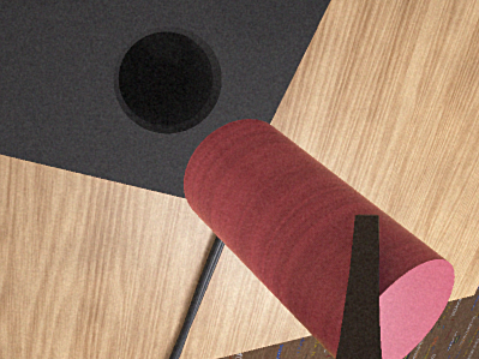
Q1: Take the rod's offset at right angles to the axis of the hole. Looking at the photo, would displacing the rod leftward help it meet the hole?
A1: No
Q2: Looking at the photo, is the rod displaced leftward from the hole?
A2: Yes
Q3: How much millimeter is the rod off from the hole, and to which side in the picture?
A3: 6.3 mm to the left
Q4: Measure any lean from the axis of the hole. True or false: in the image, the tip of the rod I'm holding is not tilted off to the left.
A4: False
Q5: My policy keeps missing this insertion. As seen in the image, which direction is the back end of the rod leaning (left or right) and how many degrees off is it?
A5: Right, 2 degrees
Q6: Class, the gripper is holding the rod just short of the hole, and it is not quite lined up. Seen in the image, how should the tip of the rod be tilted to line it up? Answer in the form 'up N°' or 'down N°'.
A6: down 4°
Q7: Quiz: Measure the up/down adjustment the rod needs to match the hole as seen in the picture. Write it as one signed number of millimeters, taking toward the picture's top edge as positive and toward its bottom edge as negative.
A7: +2.2 mm
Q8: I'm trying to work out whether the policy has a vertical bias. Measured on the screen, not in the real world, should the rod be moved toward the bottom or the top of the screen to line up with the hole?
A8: Top
